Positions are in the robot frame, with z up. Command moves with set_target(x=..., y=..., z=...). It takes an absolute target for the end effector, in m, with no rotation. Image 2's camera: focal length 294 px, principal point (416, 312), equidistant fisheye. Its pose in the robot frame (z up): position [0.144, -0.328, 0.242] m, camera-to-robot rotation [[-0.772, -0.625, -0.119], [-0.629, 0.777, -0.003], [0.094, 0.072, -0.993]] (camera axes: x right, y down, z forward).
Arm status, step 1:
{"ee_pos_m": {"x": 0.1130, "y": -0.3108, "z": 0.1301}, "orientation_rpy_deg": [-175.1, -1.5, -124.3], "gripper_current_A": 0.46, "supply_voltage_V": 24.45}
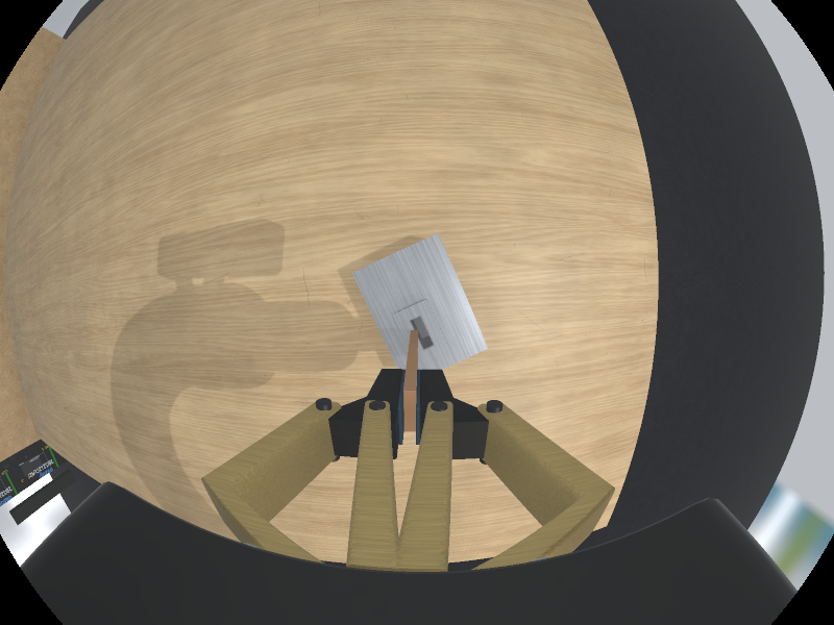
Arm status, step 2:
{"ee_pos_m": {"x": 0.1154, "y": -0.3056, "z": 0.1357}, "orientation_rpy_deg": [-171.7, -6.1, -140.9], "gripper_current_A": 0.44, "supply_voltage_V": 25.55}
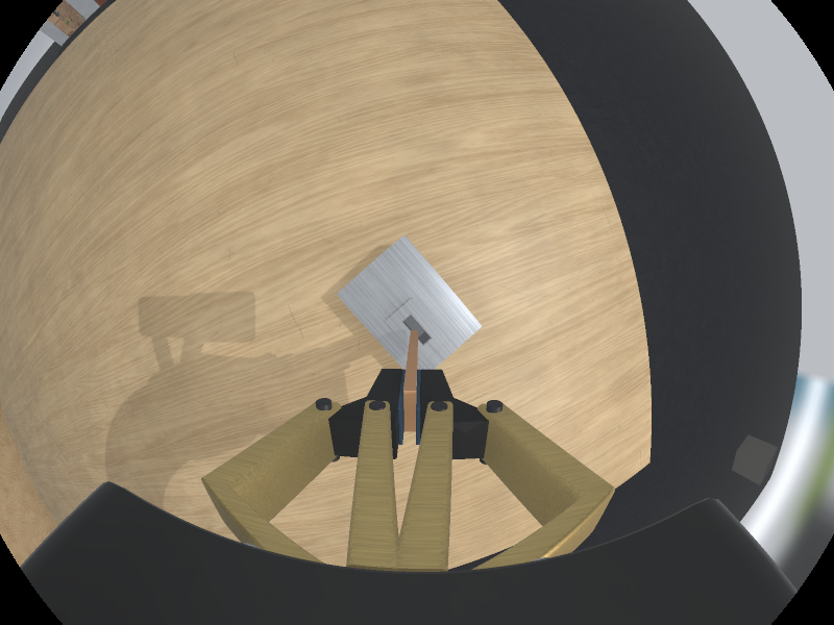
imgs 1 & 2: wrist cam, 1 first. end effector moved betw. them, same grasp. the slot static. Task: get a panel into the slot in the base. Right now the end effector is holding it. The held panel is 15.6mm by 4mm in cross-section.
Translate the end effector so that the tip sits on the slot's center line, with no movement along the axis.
set_target(x=0.1176, y=-0.3120, z=0.1357)
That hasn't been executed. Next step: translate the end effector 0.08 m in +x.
set_target(x=0.1954, y=-0.3056, z=0.1357)
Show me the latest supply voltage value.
25.55 V
